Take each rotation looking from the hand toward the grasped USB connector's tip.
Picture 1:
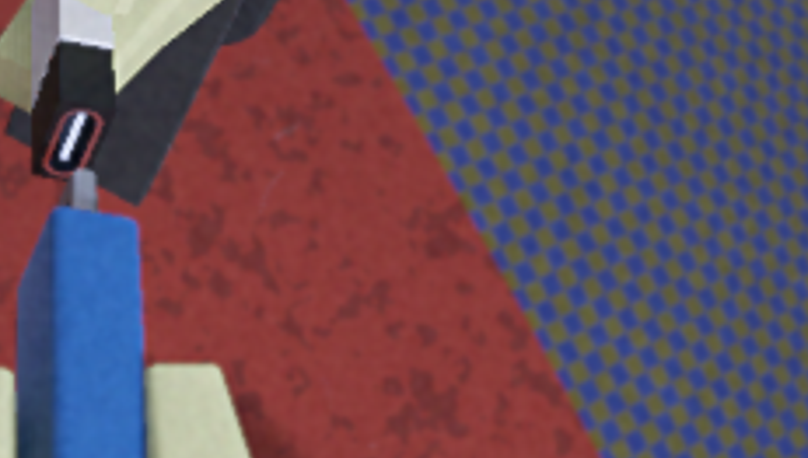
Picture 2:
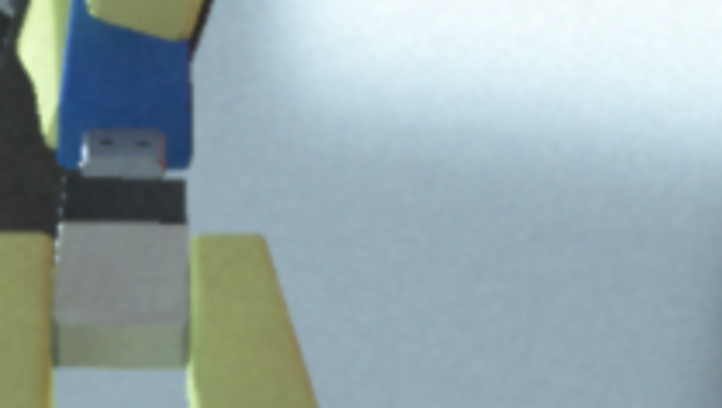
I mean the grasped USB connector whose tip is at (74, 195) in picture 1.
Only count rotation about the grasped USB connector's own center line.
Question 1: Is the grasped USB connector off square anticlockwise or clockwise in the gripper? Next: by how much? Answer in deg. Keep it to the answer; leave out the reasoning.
Clockwise, 16°
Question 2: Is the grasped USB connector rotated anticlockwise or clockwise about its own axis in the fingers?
Clockwise
